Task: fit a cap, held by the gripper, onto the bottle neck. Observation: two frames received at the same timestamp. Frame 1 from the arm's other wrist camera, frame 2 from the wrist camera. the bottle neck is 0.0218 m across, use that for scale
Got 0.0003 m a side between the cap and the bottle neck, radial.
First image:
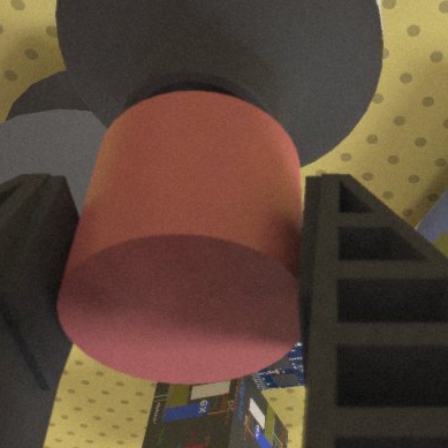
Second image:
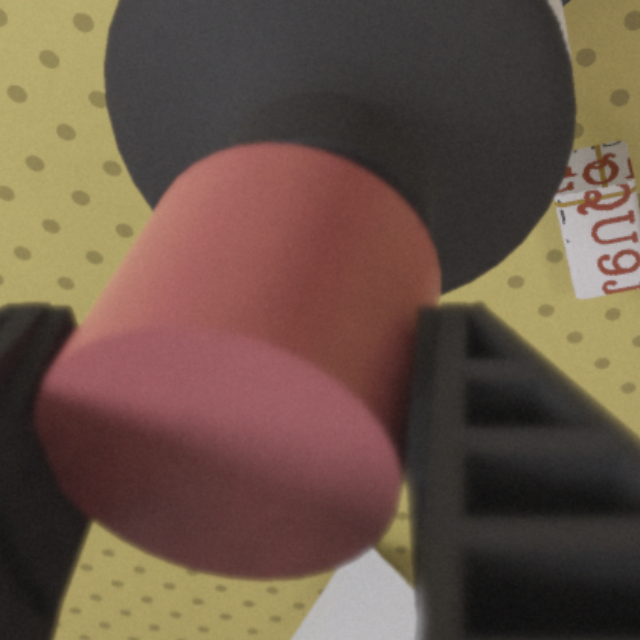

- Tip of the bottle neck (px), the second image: [319, 239]
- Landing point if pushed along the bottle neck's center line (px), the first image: [209, 142]
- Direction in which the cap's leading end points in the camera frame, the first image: [-0.09, -0.68, 0.73]
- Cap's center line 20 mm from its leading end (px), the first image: [190, 288]
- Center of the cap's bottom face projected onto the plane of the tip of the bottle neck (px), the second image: [306, 230]
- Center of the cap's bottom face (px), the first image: [201, 171]
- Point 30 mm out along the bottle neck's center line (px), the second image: [268, 479]
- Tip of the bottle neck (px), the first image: [200, 136]
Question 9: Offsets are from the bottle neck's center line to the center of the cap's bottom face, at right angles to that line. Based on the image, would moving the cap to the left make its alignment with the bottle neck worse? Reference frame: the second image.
Yes
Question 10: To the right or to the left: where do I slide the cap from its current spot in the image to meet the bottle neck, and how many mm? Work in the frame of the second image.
To the right, 1.3 mm
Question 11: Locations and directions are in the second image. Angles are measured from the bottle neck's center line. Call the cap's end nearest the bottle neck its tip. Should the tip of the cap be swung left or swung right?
It should be swung left.
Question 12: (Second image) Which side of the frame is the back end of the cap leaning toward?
Left
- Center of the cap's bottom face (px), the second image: [297, 271]
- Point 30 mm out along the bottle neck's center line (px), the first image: [155, 305]
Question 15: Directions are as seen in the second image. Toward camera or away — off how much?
0.7 mm toward the camera.
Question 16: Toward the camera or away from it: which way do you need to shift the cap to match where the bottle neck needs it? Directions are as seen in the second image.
Away
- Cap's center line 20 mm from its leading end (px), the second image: [235, 428]
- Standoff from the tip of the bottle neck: 6.5 mm
